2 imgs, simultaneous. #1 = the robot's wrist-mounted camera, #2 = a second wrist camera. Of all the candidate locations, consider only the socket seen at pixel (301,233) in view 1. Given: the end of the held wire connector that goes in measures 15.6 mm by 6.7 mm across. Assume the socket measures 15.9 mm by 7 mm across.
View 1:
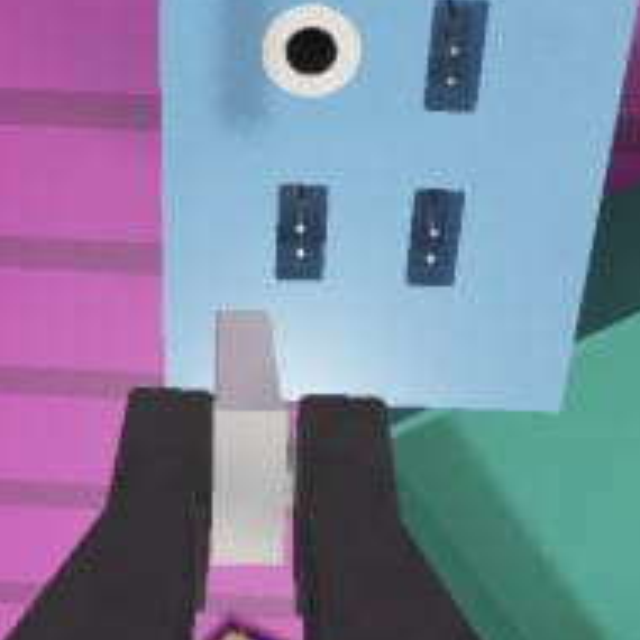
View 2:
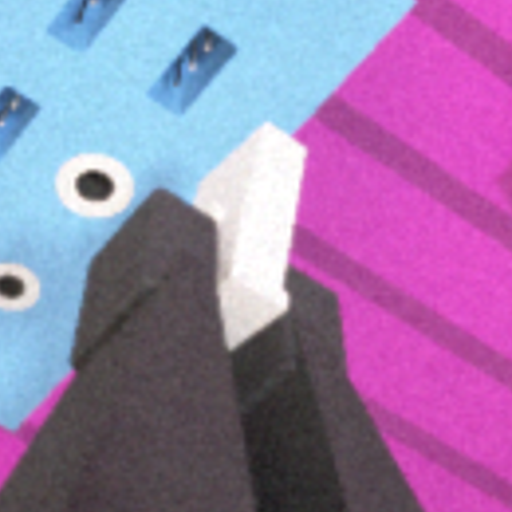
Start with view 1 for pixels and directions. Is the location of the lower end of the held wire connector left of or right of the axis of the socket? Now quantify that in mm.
7.6 mm left
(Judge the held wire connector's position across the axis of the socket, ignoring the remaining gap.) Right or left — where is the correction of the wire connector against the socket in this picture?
Right
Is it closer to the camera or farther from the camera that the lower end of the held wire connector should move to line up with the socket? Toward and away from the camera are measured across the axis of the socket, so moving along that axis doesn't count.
closer
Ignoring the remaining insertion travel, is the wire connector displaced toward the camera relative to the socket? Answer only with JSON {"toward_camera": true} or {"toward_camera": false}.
{"toward_camera": false}
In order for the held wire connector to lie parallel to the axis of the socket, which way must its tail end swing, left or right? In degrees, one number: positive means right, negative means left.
-4
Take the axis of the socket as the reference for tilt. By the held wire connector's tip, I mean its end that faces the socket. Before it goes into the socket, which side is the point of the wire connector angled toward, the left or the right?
It's angled toward the left.
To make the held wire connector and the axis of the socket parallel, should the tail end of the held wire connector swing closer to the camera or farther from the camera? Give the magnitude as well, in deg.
12 degrees farther
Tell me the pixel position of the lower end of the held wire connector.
[241, 368]
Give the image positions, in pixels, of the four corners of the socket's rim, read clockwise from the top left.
[278, 183], [329, 185], [323, 282], [274, 280]
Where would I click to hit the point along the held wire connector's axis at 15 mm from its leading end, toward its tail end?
[245, 430]
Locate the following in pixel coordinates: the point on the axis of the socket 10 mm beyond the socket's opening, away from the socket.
[302, 273]
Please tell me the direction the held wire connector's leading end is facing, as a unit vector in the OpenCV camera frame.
[-0.03, -0.25, 0.97]
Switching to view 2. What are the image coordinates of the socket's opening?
[191, 71]
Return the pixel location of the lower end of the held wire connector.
[251, 166]
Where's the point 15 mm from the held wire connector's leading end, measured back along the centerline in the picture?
[231, 251]
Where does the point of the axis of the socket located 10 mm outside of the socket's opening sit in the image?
[188, 106]
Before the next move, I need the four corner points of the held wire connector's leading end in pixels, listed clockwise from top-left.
[198, 182], [266, 120], [307, 149], [237, 209]
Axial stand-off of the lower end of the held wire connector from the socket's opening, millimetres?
24.0 mm
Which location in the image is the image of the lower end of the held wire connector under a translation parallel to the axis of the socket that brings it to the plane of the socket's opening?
[249, 75]
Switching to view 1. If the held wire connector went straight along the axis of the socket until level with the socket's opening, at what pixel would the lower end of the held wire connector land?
[247, 262]
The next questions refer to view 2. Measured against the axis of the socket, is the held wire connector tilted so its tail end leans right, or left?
left
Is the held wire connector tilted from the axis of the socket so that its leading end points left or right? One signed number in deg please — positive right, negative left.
10
